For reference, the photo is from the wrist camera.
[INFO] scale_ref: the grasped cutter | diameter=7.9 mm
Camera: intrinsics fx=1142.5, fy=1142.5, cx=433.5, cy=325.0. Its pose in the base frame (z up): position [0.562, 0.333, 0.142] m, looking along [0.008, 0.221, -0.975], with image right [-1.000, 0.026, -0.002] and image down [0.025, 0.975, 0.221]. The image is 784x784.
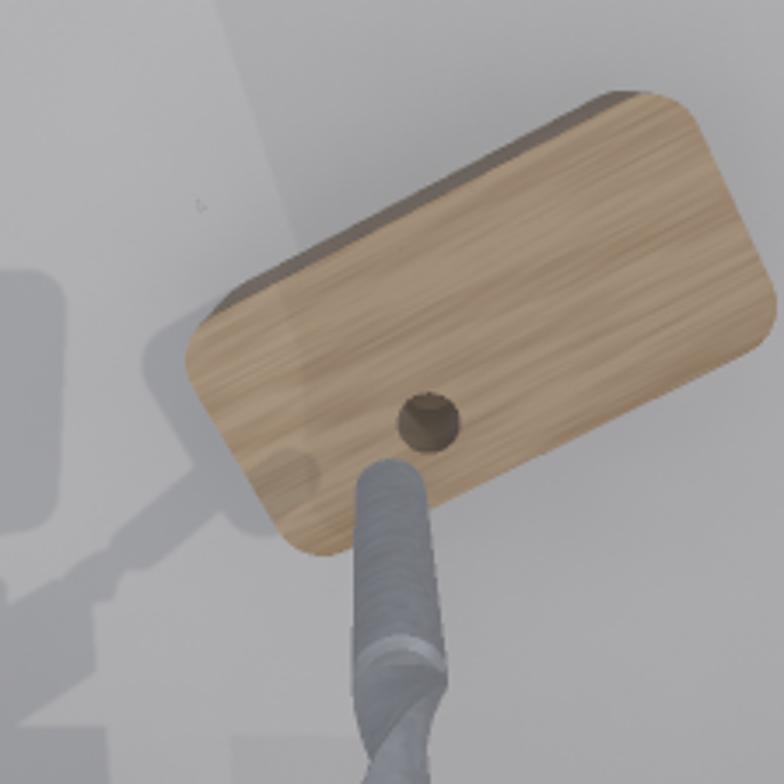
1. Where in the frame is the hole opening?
(428, 423)

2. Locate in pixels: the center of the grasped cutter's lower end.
(390, 488)

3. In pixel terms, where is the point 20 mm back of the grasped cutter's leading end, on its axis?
(395, 579)

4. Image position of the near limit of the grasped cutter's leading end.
(392, 462)

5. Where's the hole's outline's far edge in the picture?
(426, 453)

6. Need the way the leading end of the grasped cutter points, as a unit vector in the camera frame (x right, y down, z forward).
[-0.06, -0.30, 0.95]

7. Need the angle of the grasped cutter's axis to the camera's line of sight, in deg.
25

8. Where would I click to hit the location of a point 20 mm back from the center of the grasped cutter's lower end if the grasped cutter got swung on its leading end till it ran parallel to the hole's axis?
(382, 564)

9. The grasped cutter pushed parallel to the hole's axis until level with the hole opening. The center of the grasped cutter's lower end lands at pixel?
(398, 414)

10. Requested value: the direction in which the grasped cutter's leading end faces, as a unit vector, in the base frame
[0.06, -0.08, -1.00]

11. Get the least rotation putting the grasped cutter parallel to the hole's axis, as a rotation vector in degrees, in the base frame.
[5, 3, 0]

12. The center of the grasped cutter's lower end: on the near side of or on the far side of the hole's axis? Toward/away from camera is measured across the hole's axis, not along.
Near side

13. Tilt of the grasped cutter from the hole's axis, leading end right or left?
Left

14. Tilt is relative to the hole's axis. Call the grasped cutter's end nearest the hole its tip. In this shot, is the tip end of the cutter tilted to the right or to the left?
It's tilted to the left.
